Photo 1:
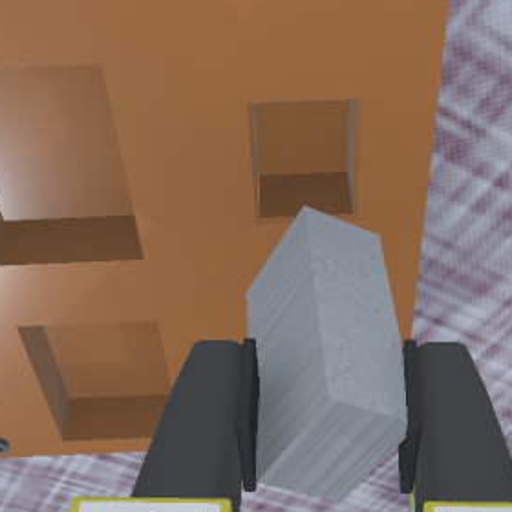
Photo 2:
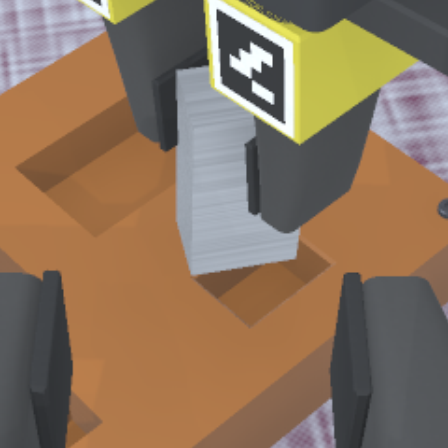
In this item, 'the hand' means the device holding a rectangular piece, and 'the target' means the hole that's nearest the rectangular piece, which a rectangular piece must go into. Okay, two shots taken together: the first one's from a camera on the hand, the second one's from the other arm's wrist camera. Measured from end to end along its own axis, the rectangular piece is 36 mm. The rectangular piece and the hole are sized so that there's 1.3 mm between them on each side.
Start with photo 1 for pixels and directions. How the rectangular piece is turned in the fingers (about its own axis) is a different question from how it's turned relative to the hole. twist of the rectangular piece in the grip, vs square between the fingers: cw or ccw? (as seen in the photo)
cw

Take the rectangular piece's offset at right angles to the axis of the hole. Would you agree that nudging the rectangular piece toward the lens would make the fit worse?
No

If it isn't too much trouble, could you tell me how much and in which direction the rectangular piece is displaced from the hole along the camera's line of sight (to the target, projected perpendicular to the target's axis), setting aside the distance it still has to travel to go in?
7.5 mm away from the camera

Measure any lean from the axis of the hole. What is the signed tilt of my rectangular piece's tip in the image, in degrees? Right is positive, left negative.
-2°

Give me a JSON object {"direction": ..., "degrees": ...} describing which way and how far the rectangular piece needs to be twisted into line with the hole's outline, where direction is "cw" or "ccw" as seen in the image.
{"direction": "ccw", "degrees": 30}

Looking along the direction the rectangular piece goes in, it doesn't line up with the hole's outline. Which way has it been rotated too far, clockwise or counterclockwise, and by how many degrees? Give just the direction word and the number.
clockwise 30

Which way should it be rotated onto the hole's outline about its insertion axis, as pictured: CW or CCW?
CCW
